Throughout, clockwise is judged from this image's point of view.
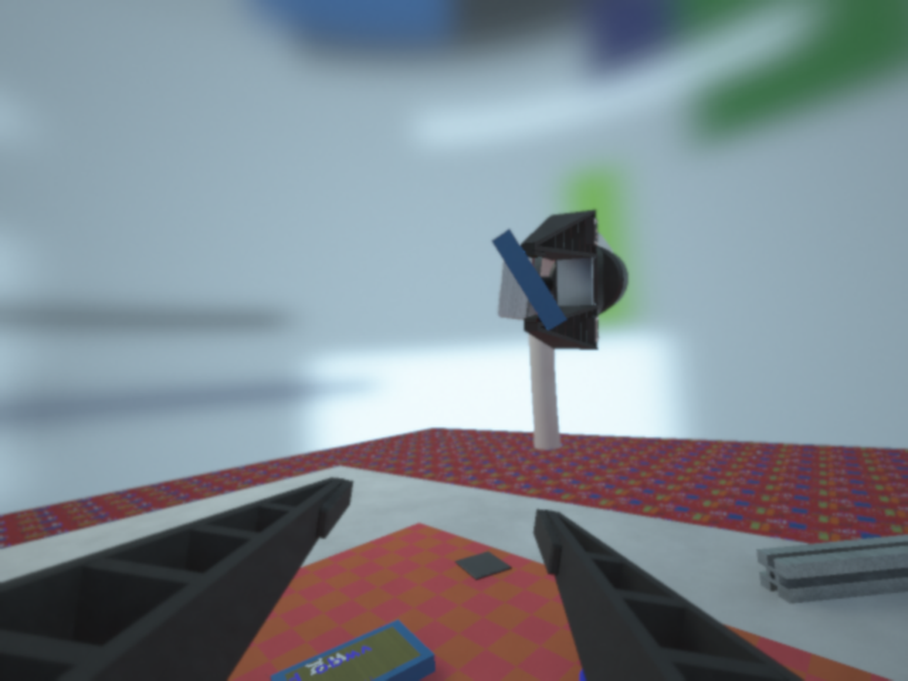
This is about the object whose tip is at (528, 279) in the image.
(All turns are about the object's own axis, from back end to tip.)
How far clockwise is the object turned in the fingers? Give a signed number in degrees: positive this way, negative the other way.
-30
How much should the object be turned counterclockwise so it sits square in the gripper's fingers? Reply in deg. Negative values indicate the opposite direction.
-30
